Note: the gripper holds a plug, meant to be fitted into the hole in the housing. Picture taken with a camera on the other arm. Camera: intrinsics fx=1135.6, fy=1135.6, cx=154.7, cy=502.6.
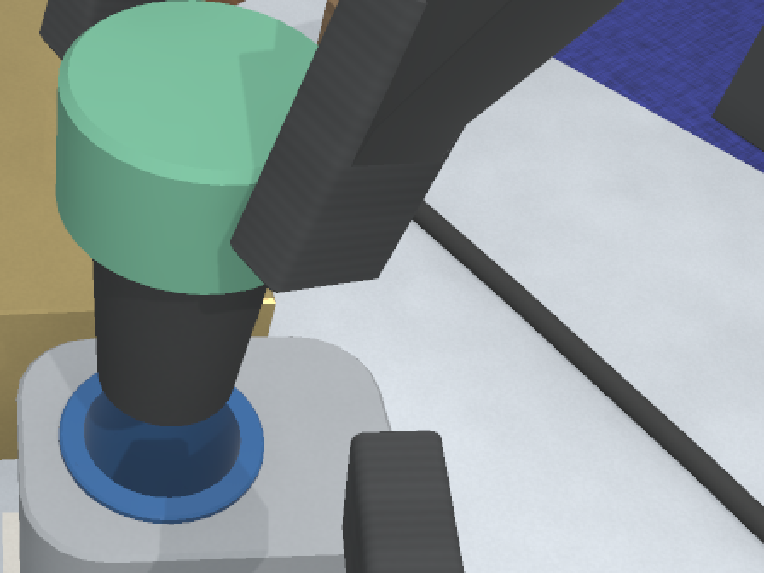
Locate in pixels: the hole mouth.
(162, 433)
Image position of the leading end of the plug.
(166, 373)
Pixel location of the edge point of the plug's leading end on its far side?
(173, 323)
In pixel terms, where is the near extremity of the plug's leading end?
(158, 425)
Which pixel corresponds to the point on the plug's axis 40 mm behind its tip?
(201, 120)
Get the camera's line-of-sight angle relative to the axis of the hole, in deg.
39 deg
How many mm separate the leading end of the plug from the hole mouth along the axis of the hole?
12.1 mm
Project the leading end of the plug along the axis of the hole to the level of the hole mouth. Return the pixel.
(158, 429)
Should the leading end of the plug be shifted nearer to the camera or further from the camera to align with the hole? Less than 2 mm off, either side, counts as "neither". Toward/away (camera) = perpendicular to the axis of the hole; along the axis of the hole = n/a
neither
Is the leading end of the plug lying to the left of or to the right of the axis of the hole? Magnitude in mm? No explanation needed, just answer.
left, 0.7 mm
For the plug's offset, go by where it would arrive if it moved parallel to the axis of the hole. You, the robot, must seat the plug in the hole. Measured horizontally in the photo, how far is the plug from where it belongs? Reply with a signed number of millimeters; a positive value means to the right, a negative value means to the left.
-0.7 mm
